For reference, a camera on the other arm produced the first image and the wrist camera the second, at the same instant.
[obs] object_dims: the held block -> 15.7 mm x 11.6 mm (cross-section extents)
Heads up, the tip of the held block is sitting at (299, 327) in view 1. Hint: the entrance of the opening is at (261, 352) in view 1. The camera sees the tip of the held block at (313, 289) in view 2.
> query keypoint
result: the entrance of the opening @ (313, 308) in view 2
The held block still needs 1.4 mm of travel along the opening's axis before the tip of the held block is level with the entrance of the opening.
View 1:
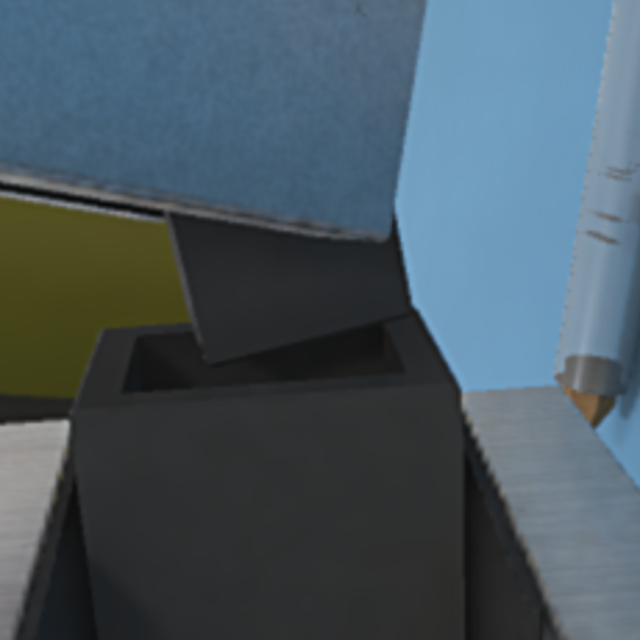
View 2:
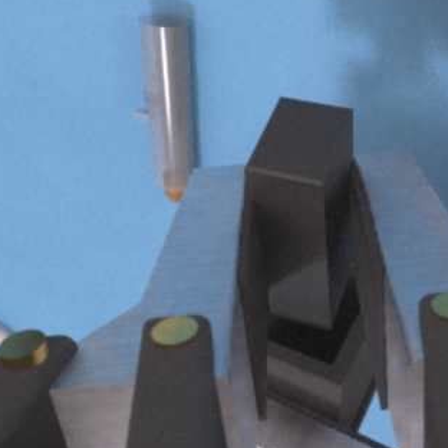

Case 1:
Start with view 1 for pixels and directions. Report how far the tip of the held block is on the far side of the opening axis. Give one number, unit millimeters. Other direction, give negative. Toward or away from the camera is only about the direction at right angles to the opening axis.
1.6

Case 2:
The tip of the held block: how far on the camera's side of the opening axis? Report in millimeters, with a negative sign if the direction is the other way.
-1.6

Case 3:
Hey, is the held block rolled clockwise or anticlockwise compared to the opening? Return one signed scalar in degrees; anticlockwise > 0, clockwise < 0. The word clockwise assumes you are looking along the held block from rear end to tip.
7

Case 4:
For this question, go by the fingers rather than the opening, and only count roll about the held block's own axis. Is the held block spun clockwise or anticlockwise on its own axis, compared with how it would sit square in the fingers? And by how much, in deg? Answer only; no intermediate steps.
Clockwise, 22°

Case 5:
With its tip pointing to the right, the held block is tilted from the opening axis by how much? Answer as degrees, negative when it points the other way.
9

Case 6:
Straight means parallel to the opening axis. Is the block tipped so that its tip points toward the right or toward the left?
Its tip points toward the right.

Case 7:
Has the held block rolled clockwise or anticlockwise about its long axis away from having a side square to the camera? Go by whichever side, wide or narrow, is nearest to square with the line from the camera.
Anticlockwise

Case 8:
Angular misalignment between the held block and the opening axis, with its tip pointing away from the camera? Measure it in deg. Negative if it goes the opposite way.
0
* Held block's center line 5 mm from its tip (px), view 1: (285, 264)
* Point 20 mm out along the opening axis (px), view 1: (241, 78)
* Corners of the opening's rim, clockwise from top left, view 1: (136, 335), (382, 317), (407, 373), (120, 394)
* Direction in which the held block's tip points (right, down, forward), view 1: [0.22, 0.90, 0.38]
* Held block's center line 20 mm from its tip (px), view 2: (307, 225)
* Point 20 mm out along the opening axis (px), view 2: (316, 233)
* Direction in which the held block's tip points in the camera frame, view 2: [0.06, 0.63, 0.78]
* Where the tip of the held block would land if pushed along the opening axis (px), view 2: (313, 294)
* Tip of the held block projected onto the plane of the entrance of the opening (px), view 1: (300, 344)

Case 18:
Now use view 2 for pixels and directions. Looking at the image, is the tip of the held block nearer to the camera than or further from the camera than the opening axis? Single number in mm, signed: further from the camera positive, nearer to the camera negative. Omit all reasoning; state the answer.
3.4

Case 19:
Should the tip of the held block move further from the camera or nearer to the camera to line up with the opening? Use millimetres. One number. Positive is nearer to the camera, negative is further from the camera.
3.4
